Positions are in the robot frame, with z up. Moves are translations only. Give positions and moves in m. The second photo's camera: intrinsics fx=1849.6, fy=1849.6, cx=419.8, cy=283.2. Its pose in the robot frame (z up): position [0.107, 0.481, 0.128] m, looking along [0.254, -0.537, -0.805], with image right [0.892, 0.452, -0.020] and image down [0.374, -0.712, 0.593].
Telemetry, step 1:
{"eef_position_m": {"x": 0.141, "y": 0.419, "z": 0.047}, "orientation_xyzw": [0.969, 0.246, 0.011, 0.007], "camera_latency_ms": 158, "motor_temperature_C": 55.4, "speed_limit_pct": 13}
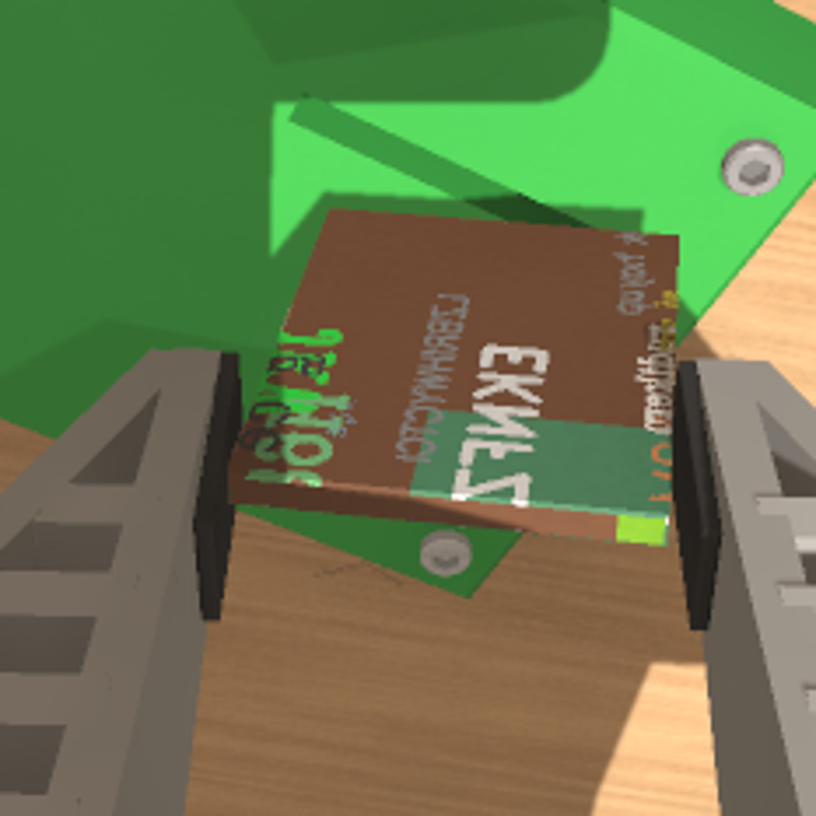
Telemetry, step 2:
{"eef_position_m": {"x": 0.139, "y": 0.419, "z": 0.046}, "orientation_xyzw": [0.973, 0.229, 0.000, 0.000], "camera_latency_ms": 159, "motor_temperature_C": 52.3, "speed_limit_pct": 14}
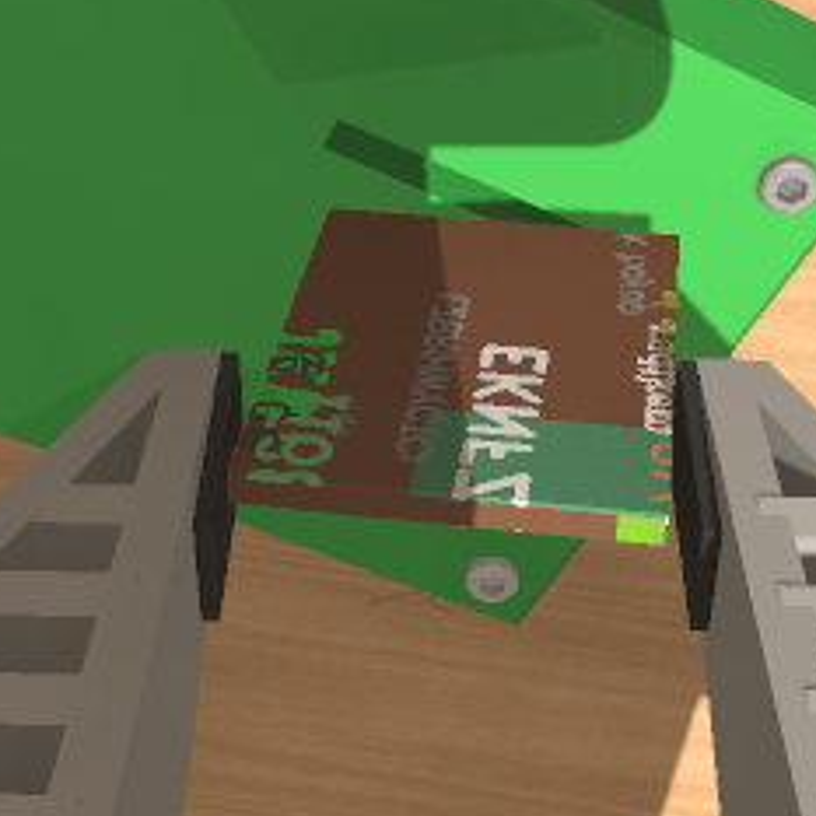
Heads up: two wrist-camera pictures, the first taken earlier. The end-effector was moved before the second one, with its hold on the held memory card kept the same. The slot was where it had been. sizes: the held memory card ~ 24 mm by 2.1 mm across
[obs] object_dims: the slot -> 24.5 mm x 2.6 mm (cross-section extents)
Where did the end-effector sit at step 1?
{"x": 0.141, "y": 0.419, "z": 0.047}
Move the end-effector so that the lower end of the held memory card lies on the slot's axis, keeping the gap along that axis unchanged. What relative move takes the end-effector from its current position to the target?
{"x": 0.000, "y": -0.003, "z": 0.000}
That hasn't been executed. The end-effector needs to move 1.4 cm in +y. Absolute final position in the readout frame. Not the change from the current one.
{"x": 0.139, "y": 0.433, "z": 0.046}
